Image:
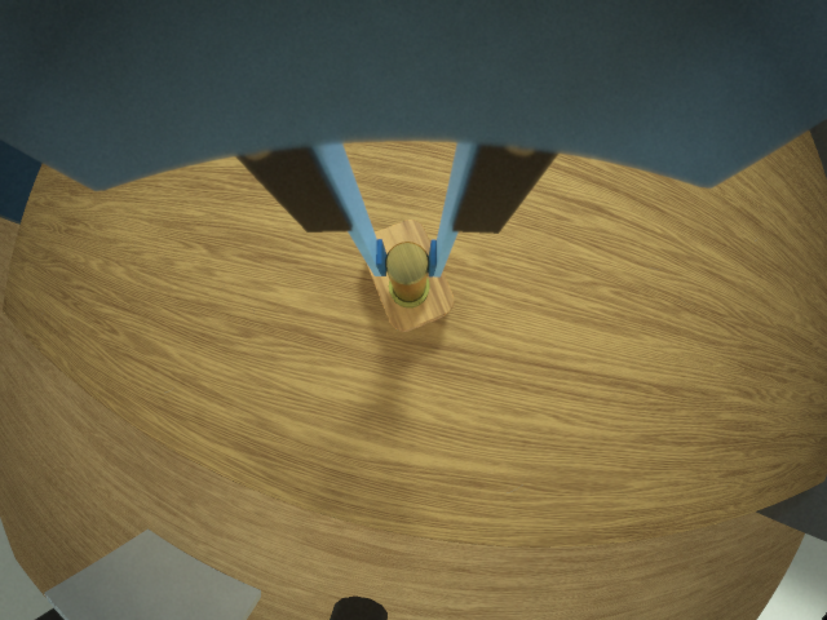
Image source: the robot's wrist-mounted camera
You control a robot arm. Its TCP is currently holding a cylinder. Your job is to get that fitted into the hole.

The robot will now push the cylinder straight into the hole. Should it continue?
Yes. It's lined up and straight, so guide it straight in.
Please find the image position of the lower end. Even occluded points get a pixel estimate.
(409, 285)
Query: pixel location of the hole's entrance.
(409, 285)
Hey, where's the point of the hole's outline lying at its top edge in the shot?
(409, 270)
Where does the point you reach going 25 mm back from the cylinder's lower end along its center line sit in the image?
(408, 278)
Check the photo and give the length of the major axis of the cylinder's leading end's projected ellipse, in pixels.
29
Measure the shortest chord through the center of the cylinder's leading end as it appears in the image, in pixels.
28
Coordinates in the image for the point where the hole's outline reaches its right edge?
(425, 285)
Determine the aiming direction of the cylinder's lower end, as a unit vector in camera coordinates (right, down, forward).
[0.01, 0.11, 0.99]
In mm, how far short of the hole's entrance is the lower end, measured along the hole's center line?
Can't tell exactly when looking along the axis: probably 0 to 3 mm. A side view would settle it.
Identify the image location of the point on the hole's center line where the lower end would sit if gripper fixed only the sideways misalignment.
(409, 285)
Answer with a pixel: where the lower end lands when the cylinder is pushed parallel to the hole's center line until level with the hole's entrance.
(409, 285)
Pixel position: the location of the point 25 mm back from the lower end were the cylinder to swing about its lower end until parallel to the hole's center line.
(408, 278)
